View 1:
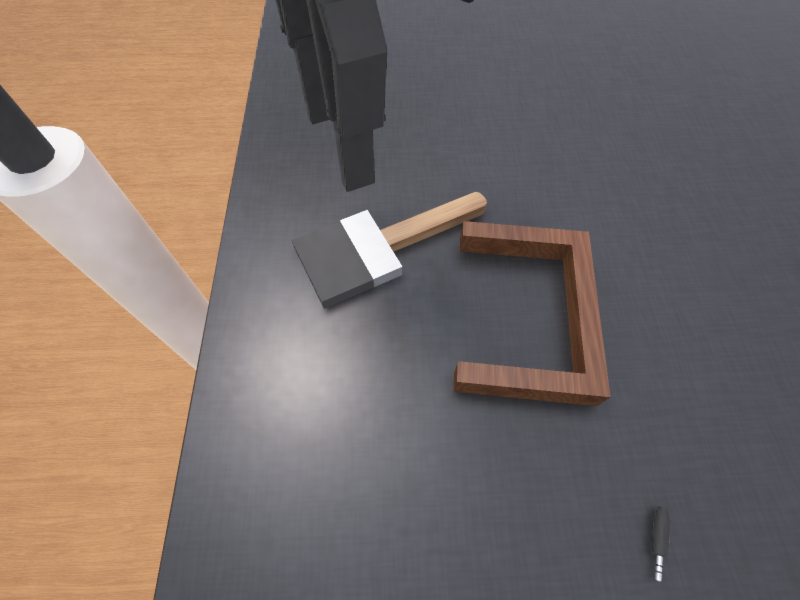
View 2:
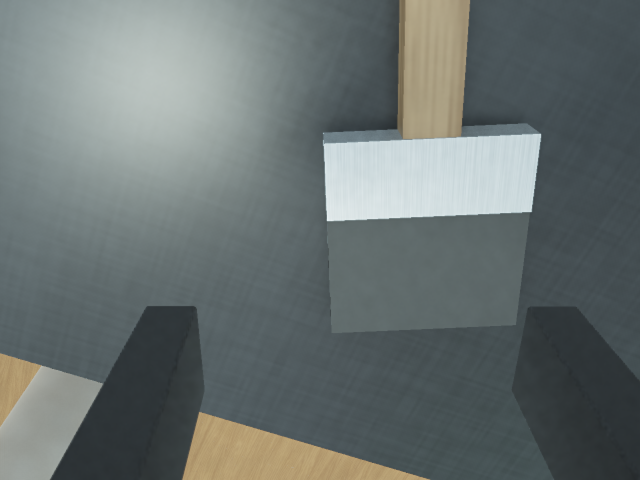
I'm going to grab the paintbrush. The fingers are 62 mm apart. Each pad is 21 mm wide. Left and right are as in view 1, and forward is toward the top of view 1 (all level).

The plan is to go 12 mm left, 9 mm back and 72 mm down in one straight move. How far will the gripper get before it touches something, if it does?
All the way
